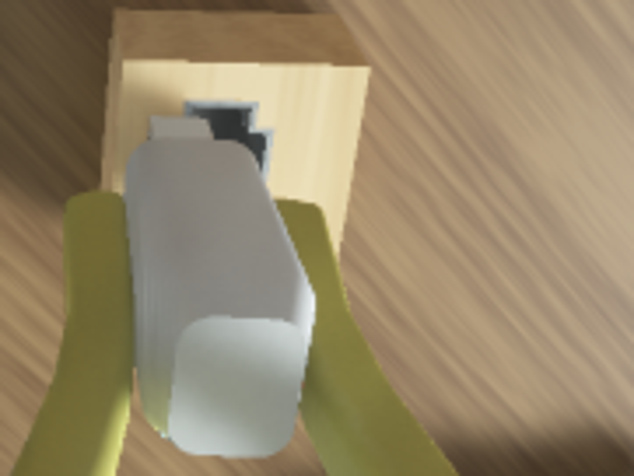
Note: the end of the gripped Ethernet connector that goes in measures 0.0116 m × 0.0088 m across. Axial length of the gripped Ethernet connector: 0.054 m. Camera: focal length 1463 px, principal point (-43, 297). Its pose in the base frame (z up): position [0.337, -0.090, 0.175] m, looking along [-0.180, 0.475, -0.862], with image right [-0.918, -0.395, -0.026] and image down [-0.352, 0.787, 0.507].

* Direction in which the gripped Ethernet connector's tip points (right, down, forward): [0.03, -0.44, 0.90]
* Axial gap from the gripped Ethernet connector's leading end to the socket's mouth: 1.3 mm
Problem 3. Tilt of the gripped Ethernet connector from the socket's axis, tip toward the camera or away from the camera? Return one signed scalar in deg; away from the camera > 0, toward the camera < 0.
+4.4
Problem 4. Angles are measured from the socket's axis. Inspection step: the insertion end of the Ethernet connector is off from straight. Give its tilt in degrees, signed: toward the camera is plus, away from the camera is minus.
-4.4°
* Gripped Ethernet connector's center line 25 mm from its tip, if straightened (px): (197, 267)
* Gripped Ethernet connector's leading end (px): (172, 163)
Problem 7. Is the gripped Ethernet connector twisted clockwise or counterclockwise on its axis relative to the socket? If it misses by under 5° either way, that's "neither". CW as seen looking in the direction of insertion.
neither
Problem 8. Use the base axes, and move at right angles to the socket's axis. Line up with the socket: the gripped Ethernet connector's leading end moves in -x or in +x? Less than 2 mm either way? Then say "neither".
-x
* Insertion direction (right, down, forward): [0.03, -0.51, 0.86]
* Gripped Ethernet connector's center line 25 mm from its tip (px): (197, 250)
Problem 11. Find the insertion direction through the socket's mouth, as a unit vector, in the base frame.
[0.00, 0.00, -1.00]
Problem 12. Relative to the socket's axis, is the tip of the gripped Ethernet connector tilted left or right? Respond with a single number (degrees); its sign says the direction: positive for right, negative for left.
-1.1
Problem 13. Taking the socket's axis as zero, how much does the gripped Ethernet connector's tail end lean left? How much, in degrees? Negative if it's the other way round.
-1.1
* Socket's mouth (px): (215, 153)
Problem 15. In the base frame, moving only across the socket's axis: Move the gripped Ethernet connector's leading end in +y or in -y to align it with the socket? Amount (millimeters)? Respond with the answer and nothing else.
-y, 2.7 mm
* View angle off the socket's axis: 26.1°
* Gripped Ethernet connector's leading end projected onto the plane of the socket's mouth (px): (171, 158)
